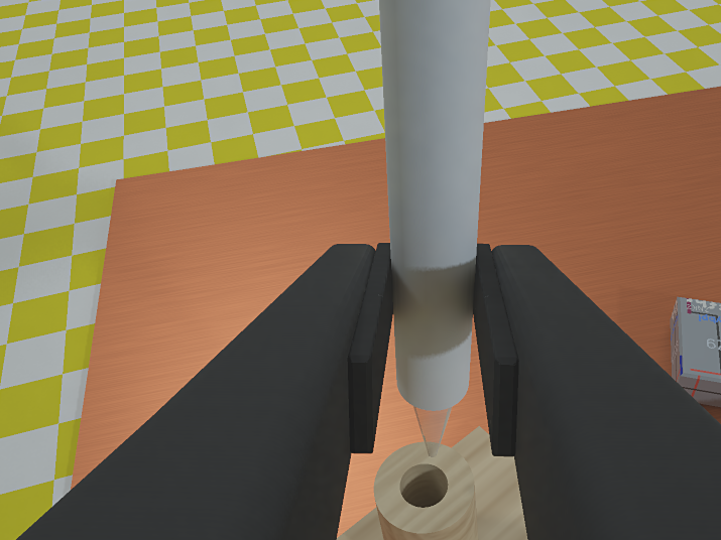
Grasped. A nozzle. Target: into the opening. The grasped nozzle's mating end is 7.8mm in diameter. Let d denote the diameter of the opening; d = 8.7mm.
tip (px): (432, 453)
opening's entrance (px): (423, 485)
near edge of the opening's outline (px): (426, 507)
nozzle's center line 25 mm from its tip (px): (432, 358)
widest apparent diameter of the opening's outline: 48 px
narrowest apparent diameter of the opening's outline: 43 px
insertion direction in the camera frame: [0.10, 0.79, 0.60]
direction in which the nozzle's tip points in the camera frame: [0.02, 0.77, 0.64]
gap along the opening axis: 10.0 mm
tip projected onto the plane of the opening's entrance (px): (436, 486)
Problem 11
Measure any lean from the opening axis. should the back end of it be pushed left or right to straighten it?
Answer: left
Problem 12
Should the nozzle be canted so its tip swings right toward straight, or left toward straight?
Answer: Right
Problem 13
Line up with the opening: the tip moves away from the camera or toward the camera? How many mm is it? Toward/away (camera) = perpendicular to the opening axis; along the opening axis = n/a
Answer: 0.6 mm away
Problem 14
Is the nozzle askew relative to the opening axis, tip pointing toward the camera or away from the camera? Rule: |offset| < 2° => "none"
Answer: away
